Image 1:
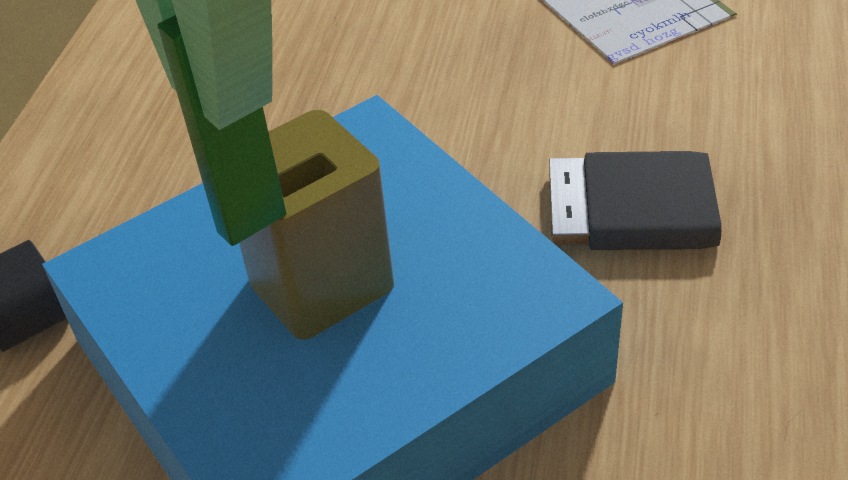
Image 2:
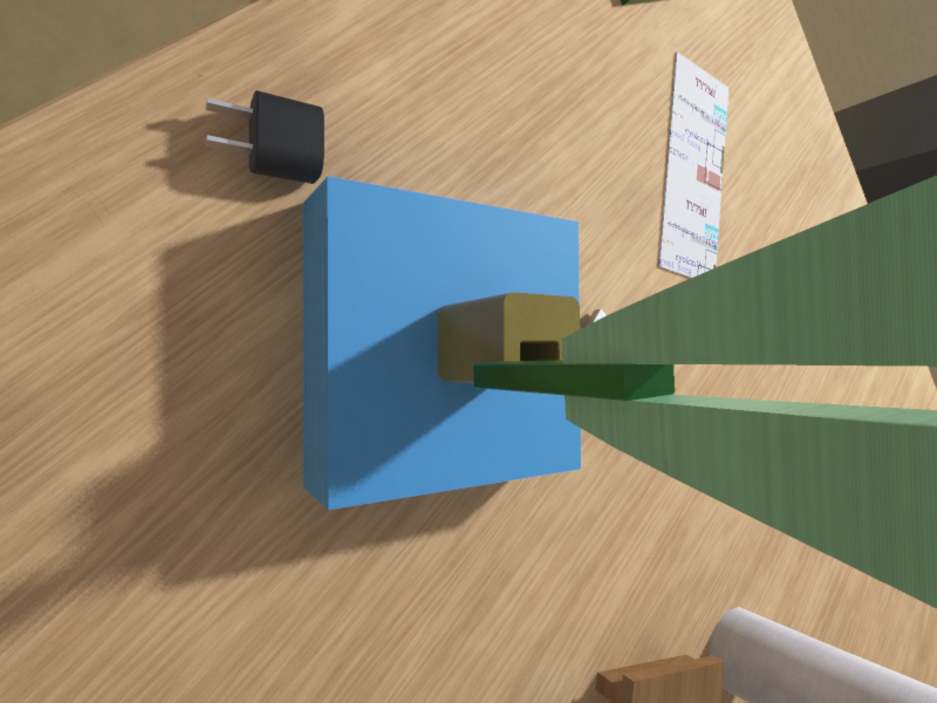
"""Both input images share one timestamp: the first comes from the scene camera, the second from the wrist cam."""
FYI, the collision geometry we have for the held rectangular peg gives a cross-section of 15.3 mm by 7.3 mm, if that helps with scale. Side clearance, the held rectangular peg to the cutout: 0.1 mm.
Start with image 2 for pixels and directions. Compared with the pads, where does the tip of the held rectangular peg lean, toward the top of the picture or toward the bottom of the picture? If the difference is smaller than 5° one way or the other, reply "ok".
ok

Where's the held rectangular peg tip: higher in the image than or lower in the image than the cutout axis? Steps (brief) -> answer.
Tip at (495, 374), cutout at (540, 353)
Gap along the axis ≈ 0.2 mm
Pushed straight in, it lands at (495, 374)
Its miss has a component of 21.1 px toward the bottom of the picture
Scale that way ≈ 3.23 px/mm
Offset = 21.1 / 3.23 = 6.5 mm
Answer: lower

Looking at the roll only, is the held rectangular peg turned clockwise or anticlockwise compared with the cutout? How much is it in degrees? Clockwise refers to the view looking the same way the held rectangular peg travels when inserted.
anticlockwise, 3°

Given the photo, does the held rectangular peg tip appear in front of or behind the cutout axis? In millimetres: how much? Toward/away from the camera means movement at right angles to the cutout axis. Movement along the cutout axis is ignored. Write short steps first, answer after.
Image 2: tip at (495, 374), cutout at (540, 353)
Image 1: tip at (251, 221), cutout at (301, 174)
Let g be the gap along the axis, d the offset away from image 2's camera, and s the offset downward in image 2
s ≈ 6.5 mm
In image 2 it looks -13.5 mm out along the axis: 0.63 g + 0.77 d - 0.02 s = -13.5
In image 1 it looks -13.3 mm across the axis (right is positive): 0.91 d + 0.4 s = -13.3
Solving: g = 0.1 mm, d = -17.5 mm
Answer: in front, 17.5 mm
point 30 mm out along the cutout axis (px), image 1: (282, 74)
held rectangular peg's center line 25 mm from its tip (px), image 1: (230, 139)
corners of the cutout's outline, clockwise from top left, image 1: (265, 180), (320, 152), (337, 168), (282, 197)
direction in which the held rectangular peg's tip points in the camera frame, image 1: [0.07, 0.69, 0.72]
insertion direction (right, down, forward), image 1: [0.07, 0.69, 0.72]
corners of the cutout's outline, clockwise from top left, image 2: (520, 341), (558, 341), (558, 364), (520, 365)
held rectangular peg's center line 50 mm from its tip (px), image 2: (624, 378)
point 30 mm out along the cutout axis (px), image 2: (611, 351)
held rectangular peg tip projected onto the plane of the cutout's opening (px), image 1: (251, 222)

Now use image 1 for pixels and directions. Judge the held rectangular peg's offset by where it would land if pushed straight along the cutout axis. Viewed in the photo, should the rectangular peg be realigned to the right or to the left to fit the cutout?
Right

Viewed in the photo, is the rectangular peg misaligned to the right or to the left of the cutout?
Left
